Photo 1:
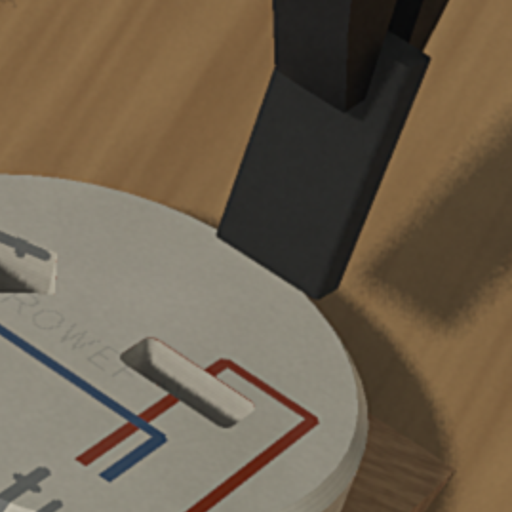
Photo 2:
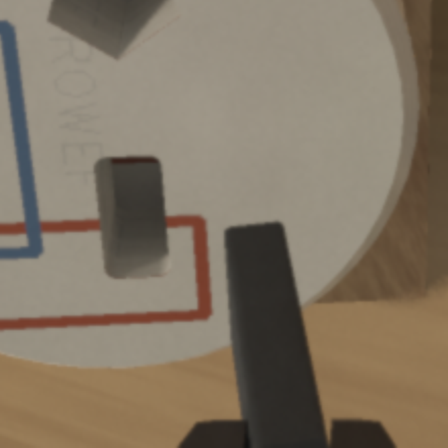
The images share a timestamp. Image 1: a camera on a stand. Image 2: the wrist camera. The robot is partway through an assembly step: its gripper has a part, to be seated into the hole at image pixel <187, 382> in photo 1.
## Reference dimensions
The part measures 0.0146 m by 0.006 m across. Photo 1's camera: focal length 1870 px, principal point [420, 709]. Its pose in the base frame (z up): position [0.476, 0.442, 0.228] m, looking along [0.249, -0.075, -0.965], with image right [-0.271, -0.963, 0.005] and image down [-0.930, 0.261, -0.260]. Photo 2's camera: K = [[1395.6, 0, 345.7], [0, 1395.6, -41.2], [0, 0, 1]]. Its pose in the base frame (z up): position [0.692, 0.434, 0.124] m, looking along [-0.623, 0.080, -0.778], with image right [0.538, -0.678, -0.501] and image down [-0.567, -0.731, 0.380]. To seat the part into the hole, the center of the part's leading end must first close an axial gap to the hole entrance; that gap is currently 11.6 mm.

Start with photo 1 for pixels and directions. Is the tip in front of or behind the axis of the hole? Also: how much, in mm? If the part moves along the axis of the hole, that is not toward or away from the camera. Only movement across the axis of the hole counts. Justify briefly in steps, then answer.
Photo 1: tip at [277, 261], hole at [187, 382]
Photo 2: tip at [257, 284], hole at [132, 218]
Let g be the gap along the axis, d the offset away from photo 1's camera, and s the offset to the right in photo 1
s ≈ 5.6 mm
In photo 1 it looks 16.4 mm out along the axis: 0.8 g + 0.6 d - 0.01 s = 16.4
In photo 2 it looks 5.1 mm out along the axis: 0.59 g - 0.46 d + 0.67 s = 5.1
Solving: g = 11.6 mm, d = 12.0 mm
=> 12.0 mm behind

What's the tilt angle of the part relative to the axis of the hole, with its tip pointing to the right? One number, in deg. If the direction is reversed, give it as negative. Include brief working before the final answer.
Tip at [277, 261]
10 mm back along its center line: [305, 185]
If it were straight, that would be at [301, 188]
The difference has a component of 3.6 px to the right
At about 9.02 px/mm, that's 3.6 / 9.02 = 0.4 mm
Its rear end leans asin(0.4 / 10) = 2° that way, so its tip points to the left
=> -2

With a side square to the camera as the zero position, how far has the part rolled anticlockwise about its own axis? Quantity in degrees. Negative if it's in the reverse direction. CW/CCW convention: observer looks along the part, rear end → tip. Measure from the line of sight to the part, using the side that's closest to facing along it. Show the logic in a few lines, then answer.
Across its tip, its midline runs from [226, 228] to [328, 294]
Square to the camera, that would run from [217, 236] to [336, 285]
So it's rolled about 22° clockwise
=> -22

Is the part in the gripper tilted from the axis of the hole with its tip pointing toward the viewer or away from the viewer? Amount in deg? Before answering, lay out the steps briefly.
Tip at [277, 261]
10 mm back along its center line: [305, 185]
If it were straight, that would be at [301, 188]
The difference has a component of 4.4 px away from the viewer
At about 4.63 px/mm, that's 4.4 / 4.63 = 1.0 mm
Its rear end leans asin(1.0 / 10) = 6° that way, so its tip points toward the viewer
=> 6° toward
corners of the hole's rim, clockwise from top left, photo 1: [114, 357], [150, 334], [259, 406], [225, 431]
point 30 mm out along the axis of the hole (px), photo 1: [256, 158]
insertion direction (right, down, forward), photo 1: [-0.32, 0.65, 0.69]
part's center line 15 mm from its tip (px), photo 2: [274, 389]
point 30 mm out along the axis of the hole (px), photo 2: [105, 424]
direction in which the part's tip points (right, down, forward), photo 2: [-0.16, -0.42, 0.89]
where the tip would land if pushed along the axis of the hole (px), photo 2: [256, 214]
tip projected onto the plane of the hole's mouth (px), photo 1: [251, 340]
